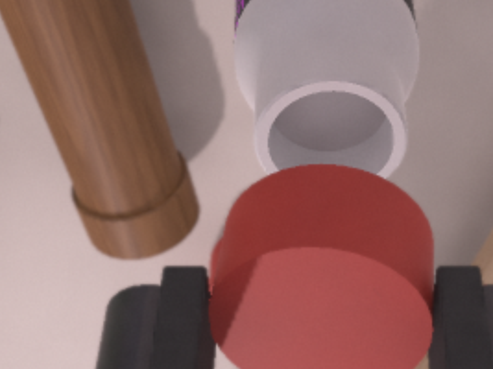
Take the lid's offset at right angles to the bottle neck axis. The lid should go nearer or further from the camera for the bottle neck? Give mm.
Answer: Further, 1.1 mm.
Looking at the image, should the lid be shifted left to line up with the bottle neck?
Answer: No
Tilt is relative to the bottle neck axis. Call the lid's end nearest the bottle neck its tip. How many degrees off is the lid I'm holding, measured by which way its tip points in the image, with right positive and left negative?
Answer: 6°
